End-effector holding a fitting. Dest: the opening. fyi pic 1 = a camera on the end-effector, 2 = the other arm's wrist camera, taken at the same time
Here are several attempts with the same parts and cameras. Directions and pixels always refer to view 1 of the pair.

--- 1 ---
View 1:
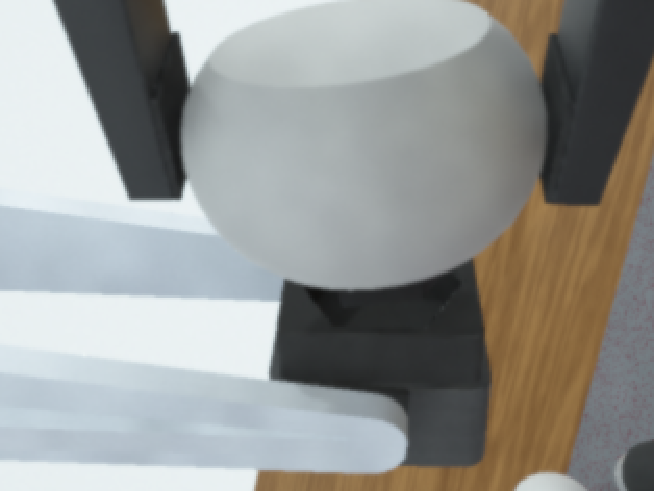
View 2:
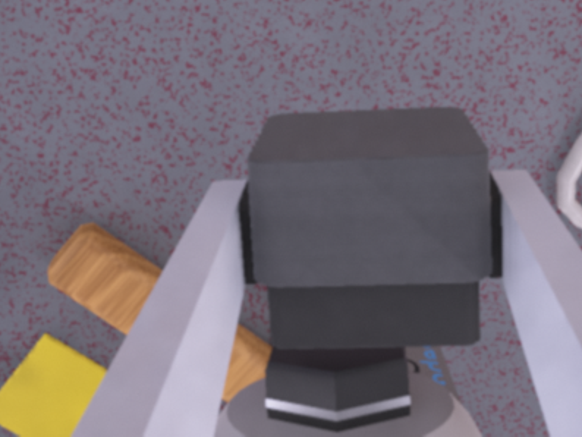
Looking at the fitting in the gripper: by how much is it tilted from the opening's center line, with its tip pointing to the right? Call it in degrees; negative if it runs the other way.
8
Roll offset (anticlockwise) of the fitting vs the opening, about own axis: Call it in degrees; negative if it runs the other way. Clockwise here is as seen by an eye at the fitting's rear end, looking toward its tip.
0
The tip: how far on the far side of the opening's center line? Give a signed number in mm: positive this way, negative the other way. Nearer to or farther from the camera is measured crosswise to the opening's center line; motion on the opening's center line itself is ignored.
-5.2

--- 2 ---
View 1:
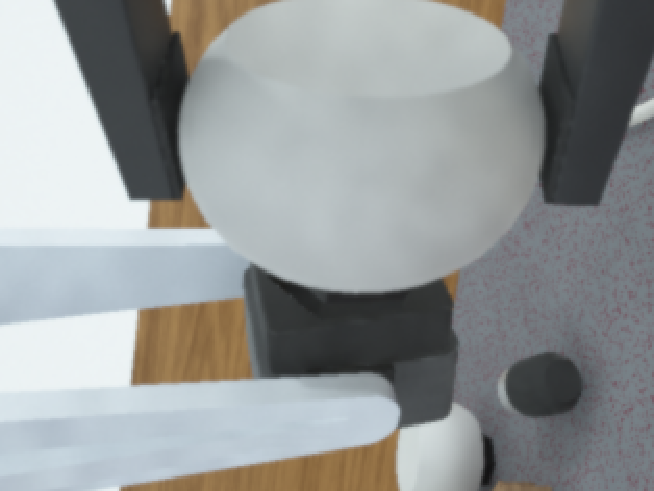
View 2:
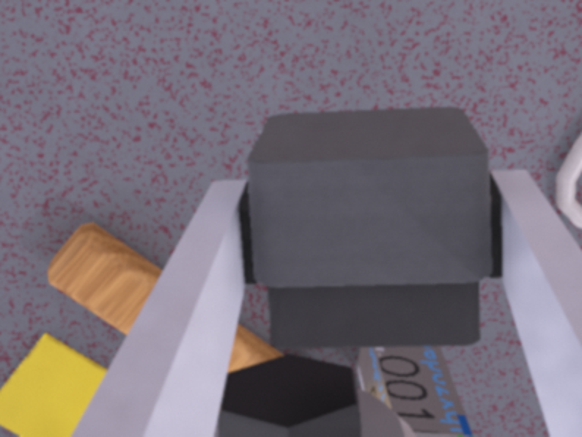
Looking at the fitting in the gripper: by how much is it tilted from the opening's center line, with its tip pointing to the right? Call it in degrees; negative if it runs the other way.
-2
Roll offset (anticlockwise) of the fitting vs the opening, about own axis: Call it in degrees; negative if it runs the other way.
-3
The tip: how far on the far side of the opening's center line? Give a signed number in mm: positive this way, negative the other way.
-12.1

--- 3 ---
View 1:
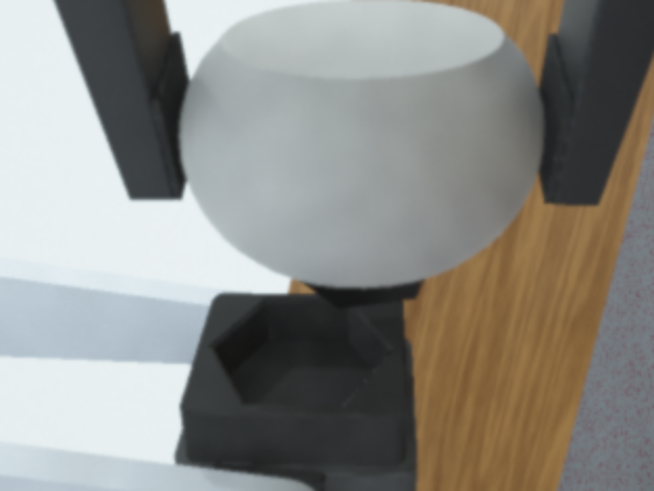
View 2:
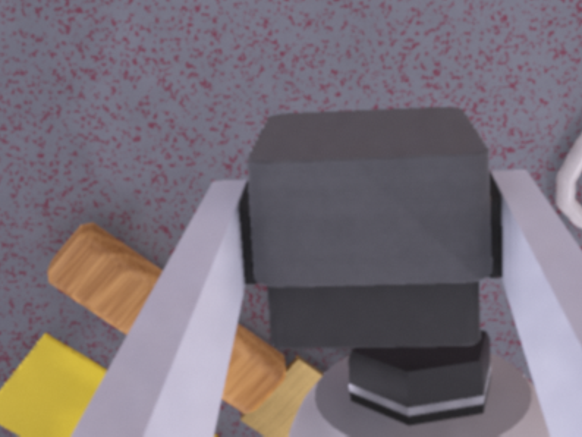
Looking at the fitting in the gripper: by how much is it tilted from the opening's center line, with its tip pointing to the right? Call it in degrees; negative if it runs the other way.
0
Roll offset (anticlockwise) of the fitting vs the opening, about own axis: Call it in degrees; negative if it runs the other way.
13
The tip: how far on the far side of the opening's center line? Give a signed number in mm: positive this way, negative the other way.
6.0

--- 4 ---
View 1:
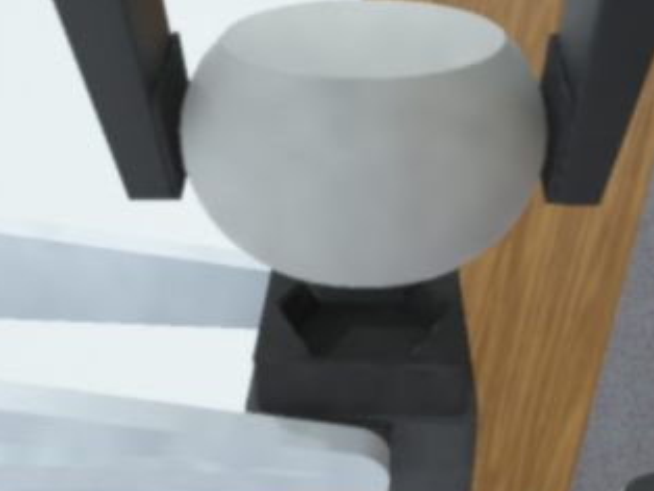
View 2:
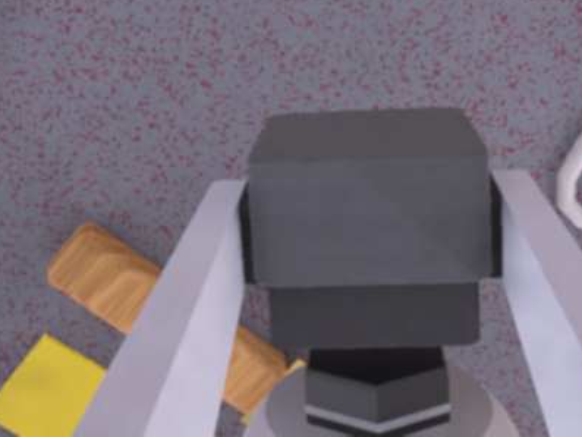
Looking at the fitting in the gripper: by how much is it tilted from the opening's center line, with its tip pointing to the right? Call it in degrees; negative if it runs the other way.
0
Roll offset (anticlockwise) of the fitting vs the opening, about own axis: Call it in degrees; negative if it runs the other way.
0
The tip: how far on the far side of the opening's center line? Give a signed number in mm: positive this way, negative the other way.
0.0

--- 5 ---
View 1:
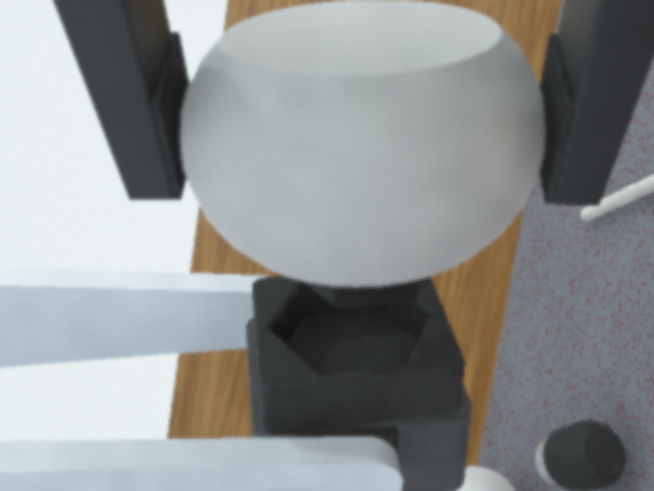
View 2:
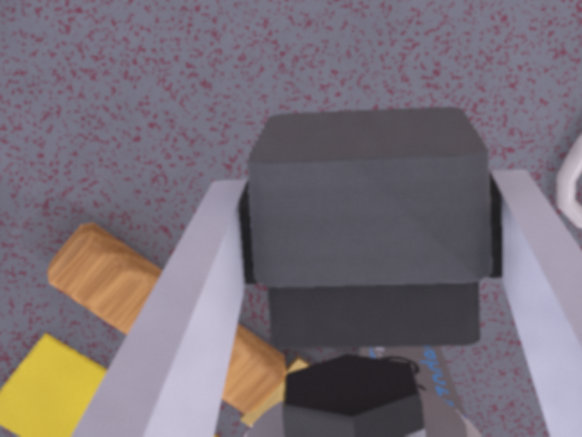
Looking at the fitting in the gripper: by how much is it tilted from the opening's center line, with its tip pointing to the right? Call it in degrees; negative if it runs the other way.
2
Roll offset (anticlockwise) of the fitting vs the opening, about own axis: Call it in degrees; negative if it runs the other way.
-3
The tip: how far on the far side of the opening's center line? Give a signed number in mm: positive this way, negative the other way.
-3.4

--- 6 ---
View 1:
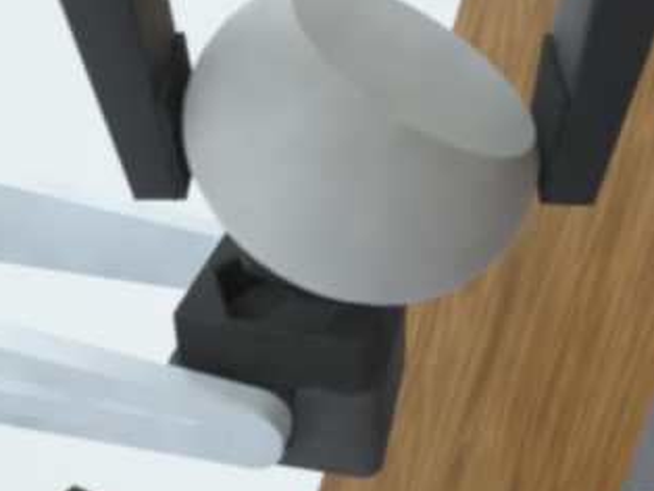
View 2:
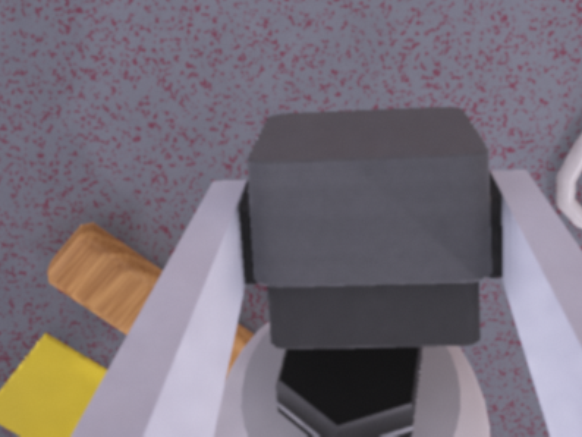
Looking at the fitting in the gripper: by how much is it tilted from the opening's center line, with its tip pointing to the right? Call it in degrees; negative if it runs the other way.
-29
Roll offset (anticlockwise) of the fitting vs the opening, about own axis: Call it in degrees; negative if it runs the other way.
10
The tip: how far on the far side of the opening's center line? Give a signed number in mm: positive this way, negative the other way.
-3.5
